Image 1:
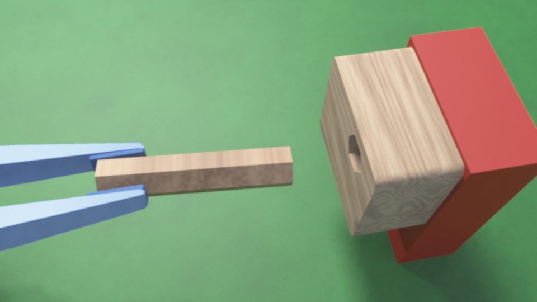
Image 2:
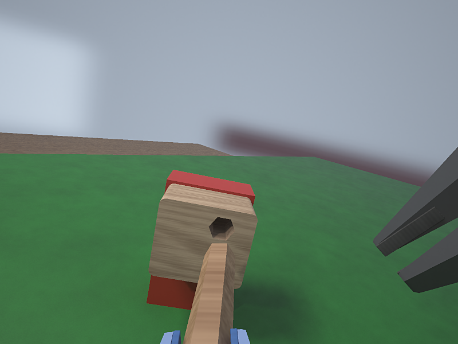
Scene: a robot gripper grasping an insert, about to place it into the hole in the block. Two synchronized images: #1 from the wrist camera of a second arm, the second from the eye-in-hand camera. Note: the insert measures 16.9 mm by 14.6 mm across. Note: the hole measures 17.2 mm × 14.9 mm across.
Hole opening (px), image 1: [354, 153]
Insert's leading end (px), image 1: [290, 166]
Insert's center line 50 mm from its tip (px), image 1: [165, 175]
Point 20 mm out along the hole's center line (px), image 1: [305, 161]
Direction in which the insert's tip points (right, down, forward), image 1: [1.00, -0.07, 0.06]
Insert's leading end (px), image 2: [219, 255]
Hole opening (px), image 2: [221, 228]
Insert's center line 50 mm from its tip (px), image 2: [210, 323]
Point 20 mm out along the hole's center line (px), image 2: [222, 244]
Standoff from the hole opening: 2.58 cm
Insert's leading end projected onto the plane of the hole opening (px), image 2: [219, 234]
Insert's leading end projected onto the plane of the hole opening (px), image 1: [352, 156]
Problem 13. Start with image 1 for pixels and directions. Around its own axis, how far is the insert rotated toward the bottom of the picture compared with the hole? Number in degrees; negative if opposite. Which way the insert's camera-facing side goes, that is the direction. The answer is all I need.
-13
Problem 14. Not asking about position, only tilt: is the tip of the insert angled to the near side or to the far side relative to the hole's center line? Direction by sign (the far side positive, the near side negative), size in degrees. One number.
-2
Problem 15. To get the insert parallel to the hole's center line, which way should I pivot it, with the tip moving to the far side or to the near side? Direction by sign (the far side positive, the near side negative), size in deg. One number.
2
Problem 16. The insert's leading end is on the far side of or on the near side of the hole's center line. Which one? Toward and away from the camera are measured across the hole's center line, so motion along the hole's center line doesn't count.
Far side
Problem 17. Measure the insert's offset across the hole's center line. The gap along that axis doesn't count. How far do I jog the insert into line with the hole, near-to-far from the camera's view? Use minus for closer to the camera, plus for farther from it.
-4.1 mm
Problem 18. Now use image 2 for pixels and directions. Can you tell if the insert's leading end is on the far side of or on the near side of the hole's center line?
Far side
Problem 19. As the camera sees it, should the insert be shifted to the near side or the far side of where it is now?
the near side
